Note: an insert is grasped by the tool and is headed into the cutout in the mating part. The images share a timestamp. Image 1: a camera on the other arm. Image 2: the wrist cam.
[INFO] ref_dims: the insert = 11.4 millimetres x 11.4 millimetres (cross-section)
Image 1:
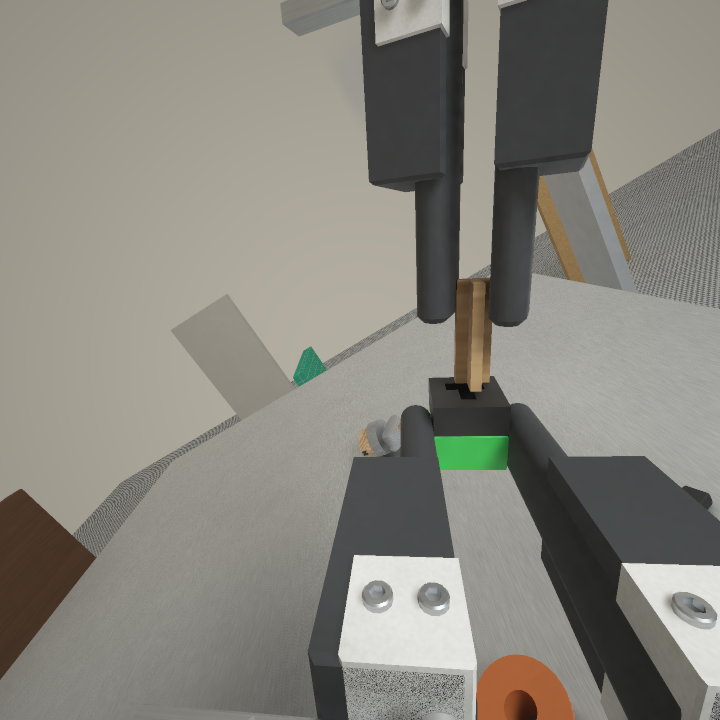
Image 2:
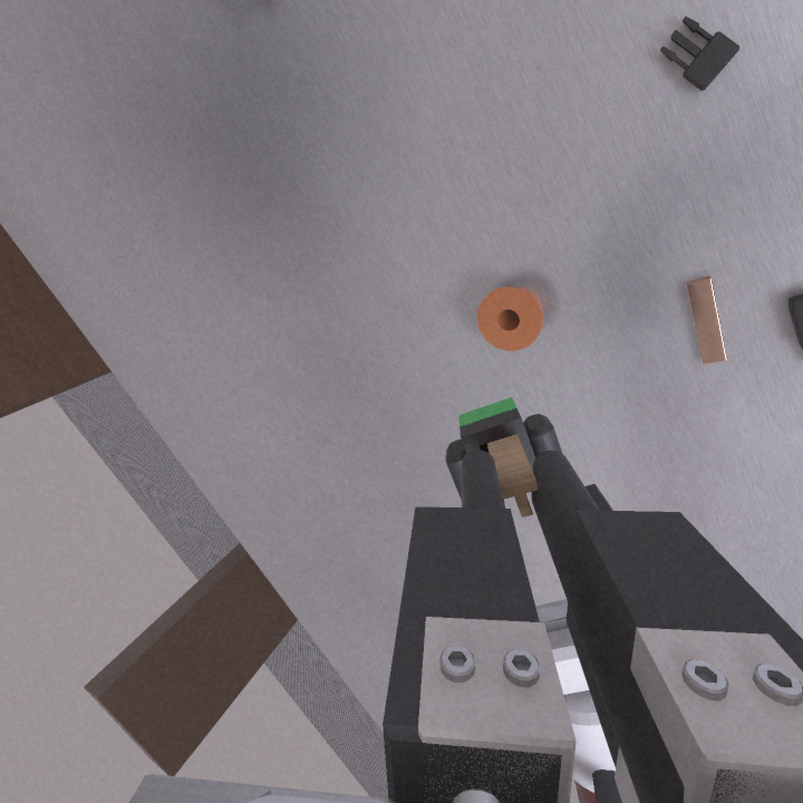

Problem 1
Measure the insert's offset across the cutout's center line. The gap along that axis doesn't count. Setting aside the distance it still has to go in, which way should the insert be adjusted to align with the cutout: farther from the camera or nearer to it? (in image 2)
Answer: Farther
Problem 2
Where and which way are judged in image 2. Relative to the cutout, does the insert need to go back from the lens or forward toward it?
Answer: Back from the lens, 1 mm.
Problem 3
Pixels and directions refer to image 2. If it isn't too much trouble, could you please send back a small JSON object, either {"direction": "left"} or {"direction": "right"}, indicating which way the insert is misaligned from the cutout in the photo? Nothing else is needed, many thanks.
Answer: {"direction": "right"}
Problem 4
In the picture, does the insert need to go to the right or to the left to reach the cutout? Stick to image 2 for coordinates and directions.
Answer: It needs to go to the left.
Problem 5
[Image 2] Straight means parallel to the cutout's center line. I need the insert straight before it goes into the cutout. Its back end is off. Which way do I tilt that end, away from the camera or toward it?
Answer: Away from the camera.
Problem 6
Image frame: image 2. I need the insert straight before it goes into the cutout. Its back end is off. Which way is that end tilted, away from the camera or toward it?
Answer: Toward the camera.
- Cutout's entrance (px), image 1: [465, 390]
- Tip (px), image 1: [473, 386]
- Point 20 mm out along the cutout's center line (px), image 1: [467, 334]
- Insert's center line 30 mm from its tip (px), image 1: [475, 297]
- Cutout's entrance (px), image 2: [500, 454]
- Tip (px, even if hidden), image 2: [506, 451]
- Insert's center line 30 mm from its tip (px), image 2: [519, 491]
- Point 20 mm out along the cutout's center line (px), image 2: [507, 482]
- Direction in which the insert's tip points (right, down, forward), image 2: [0.11, -0.29, 0.95]
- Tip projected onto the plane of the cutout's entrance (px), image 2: [506, 450]
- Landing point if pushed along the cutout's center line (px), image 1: [472, 389]
